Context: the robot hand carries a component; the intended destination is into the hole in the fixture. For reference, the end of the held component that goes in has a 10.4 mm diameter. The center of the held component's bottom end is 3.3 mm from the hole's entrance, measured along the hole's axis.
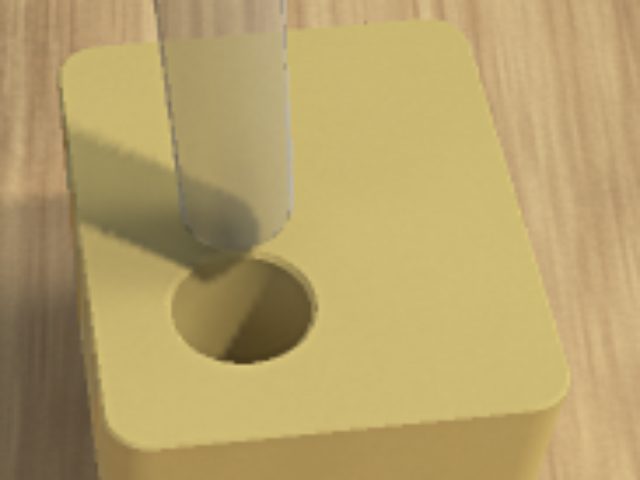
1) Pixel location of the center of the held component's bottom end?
(238, 214)
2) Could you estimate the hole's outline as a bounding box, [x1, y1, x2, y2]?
[170, 252, 311, 359]
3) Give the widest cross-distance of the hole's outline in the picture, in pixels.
141
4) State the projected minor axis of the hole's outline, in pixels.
107
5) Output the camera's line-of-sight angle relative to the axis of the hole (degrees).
44.8
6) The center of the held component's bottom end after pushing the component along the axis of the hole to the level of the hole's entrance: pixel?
(236, 243)
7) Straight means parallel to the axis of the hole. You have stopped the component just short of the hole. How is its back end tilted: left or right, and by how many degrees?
Left, 6.4°
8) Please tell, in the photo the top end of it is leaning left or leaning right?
left
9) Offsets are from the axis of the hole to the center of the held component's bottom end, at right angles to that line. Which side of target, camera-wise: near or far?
Far.
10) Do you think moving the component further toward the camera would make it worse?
No
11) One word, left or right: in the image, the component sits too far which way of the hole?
left
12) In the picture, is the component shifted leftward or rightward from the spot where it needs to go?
It's shifted leftward.
